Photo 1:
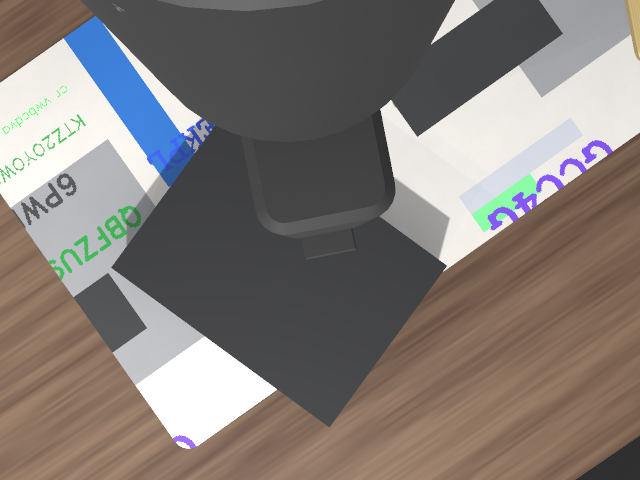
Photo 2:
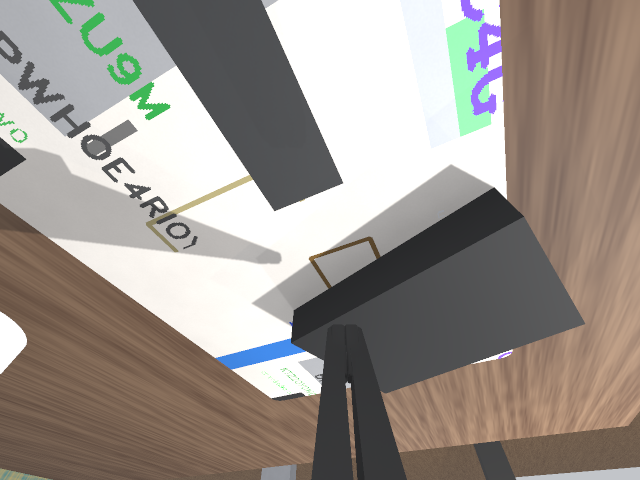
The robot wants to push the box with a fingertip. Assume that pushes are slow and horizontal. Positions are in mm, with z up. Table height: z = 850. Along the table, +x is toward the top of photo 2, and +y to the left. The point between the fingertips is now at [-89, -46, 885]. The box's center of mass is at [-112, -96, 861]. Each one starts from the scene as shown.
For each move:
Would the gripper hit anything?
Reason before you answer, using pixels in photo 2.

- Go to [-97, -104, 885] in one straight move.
Path of the gripper's tip: [344, 329] to [463, 338]
Height above the table: 35 mm to 35 mm
Nothing is in the way.
Answer: No.

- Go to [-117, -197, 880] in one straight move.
Path of the gripper's tip: [344, 329] to [619, 351]
Height above the table: 35 mm to 30 mm
Nothing is in the way.
Answer: No.

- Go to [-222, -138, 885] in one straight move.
Path of the gripper's tip: [344, 329] to [454, 427]
Height above the table: 35 mm to 35 mm
Nothing is in the way.
Answer: No.
